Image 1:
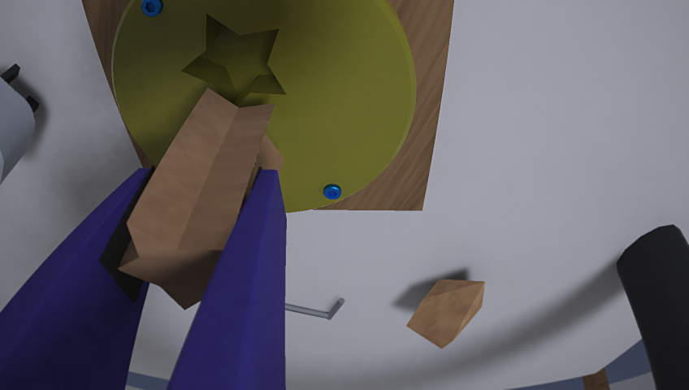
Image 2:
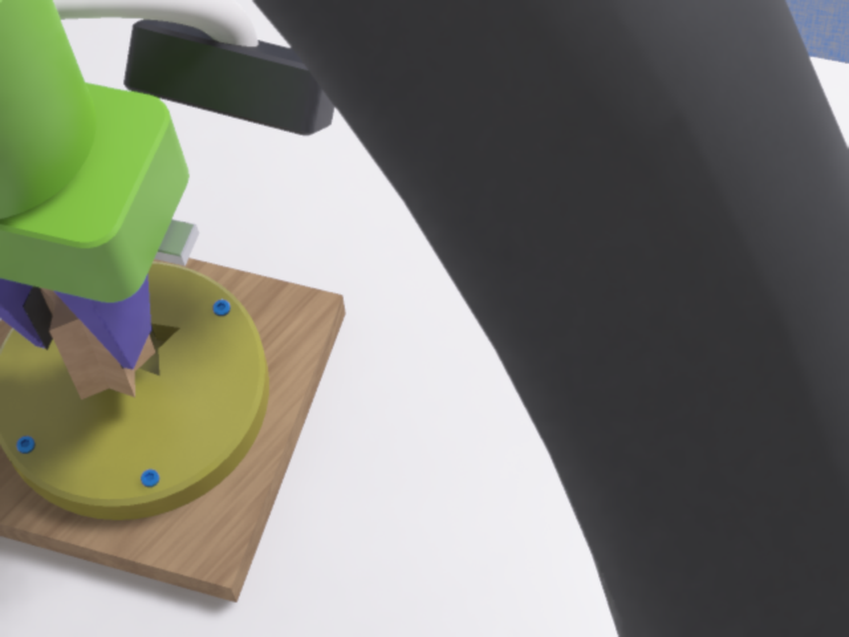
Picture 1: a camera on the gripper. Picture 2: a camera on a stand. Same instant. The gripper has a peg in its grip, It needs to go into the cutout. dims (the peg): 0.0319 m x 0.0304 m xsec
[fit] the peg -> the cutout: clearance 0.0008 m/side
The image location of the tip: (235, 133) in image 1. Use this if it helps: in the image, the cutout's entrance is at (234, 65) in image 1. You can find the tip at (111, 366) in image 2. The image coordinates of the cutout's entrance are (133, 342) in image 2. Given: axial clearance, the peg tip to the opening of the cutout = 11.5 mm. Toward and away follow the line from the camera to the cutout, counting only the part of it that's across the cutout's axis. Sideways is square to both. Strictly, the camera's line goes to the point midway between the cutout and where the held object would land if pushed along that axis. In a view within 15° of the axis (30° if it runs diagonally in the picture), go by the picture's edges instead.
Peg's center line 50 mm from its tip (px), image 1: (179, 275)
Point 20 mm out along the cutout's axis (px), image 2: (123, 316)
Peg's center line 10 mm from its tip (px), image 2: (105, 352)
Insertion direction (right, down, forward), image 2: [0.04, 0.50, 0.86]
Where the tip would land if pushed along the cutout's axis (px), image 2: (117, 380)
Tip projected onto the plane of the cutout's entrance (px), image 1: (244, 112)

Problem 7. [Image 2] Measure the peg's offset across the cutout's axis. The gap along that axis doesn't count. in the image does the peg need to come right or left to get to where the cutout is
right

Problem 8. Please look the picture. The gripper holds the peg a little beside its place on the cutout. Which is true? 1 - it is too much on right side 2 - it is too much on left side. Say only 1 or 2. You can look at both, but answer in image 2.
2

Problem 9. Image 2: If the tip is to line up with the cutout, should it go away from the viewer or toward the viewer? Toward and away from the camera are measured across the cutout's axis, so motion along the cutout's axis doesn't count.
Away

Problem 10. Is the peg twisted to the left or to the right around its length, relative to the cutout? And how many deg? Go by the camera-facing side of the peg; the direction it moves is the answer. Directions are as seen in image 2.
0°
